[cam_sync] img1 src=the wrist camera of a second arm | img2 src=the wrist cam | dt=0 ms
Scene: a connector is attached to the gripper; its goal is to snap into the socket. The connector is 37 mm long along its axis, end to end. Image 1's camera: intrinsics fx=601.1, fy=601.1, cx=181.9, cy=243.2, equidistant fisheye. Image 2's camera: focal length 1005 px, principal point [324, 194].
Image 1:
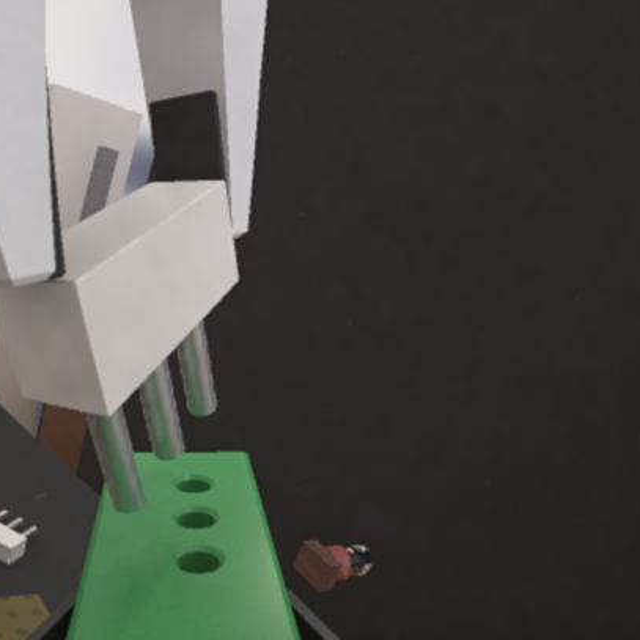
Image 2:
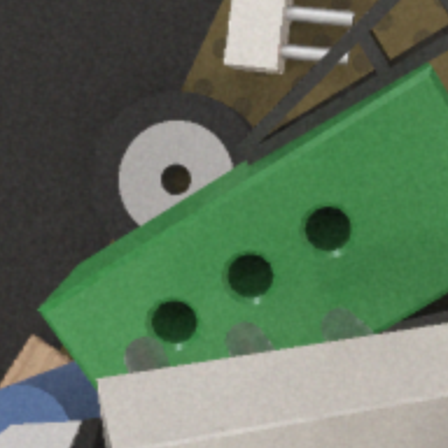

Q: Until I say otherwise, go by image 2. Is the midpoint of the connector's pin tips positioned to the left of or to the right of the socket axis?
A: right
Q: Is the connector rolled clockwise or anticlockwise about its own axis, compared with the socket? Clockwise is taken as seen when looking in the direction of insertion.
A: clockwise
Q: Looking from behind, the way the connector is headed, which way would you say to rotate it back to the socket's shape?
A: Counterclockwise.
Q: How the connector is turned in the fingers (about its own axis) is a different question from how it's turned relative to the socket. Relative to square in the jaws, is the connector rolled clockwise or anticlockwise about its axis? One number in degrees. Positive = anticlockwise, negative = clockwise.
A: 0
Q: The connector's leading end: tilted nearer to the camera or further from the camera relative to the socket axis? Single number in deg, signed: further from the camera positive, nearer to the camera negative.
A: 5
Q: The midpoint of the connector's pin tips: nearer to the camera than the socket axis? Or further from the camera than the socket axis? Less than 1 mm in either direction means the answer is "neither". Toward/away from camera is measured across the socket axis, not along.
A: further
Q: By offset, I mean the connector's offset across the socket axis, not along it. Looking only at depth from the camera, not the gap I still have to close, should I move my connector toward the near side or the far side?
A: Toward the near side.
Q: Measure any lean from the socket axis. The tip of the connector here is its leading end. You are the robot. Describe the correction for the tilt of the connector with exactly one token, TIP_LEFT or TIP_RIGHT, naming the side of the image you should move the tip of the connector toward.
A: TIP_RIGHT
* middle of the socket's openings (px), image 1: [195, 517]
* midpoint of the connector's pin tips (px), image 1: [169, 451]
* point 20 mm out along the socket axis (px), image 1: [196, 398]
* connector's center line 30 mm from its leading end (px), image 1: [131, 272]
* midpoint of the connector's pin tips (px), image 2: [244, 340]
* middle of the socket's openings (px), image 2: [250, 277]
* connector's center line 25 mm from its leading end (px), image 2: [299, 425]
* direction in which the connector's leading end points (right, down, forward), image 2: [-0.29, -0.20, 0.94]
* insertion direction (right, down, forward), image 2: [0.01, -0.21, 0.98]
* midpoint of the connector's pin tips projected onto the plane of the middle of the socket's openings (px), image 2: [251, 312]
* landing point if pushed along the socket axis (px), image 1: [169, 509]
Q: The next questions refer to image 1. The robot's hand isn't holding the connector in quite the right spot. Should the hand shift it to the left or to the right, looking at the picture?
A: It should shift it to the right.
